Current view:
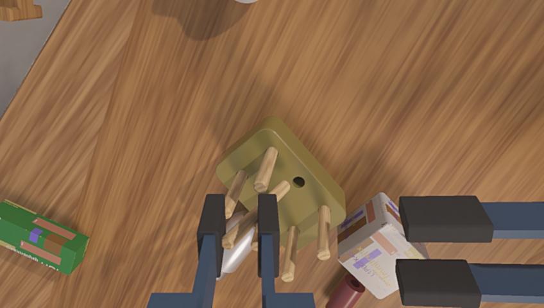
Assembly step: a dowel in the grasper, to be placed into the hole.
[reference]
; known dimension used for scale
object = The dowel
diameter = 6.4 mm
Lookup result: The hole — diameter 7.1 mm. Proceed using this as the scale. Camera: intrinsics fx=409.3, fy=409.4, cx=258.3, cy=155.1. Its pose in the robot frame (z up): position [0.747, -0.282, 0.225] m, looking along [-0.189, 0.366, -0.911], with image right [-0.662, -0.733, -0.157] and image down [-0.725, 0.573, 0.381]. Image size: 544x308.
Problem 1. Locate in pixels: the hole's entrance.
(298, 182)

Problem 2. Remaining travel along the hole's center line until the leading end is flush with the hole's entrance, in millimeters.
7.8 mm

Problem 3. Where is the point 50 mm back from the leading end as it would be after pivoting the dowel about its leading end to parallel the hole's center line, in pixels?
(273, 237)

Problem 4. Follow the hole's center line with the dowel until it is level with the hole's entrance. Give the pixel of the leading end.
(286, 179)

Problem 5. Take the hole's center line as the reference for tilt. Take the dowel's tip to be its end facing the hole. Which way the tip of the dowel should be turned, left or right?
It should be turned to the left.

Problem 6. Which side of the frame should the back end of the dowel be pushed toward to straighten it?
Right

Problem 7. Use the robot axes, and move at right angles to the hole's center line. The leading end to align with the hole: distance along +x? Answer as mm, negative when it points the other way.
-5.6

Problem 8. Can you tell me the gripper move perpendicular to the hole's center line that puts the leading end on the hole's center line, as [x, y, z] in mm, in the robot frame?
[-5.6, -4.1, 0.0]

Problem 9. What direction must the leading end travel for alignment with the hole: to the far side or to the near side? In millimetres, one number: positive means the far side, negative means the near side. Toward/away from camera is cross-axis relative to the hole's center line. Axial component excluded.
+0.5

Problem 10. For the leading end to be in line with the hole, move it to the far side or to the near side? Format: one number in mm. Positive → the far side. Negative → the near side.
+0.5

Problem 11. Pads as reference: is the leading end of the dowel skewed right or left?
right

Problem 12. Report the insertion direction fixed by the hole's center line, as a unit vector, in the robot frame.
[0.00, 0.00, -1.00]
